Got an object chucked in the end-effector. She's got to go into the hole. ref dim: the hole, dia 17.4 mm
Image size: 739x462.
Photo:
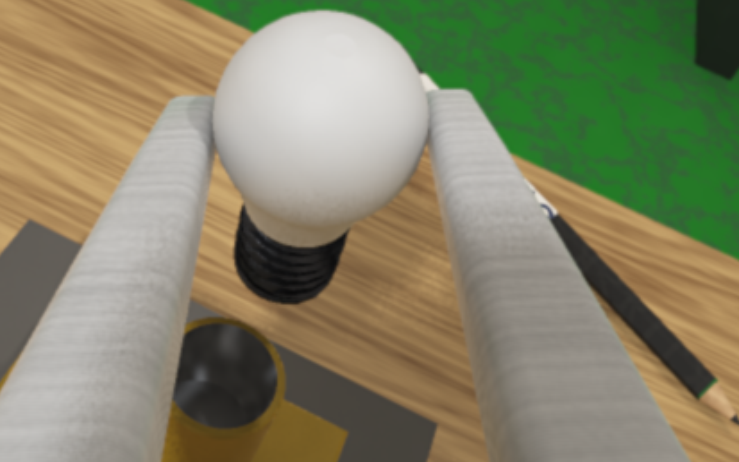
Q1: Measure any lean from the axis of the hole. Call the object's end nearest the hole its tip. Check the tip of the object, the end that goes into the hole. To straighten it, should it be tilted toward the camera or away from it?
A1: Toward the camera
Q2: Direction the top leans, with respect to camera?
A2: Toward the camera.
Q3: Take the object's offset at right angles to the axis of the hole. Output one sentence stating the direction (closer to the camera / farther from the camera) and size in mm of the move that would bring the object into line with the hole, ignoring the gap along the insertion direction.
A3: Move it 16.1 mm closer to the camera.
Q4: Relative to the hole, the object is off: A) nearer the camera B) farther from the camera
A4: B
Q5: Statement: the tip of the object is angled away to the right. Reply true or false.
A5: true
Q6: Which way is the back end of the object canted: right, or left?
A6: It's canted left.
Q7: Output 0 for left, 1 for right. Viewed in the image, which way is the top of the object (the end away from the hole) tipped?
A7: 0
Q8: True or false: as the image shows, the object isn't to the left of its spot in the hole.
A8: True
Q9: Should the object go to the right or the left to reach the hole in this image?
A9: The left
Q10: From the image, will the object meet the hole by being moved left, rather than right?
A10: Yes
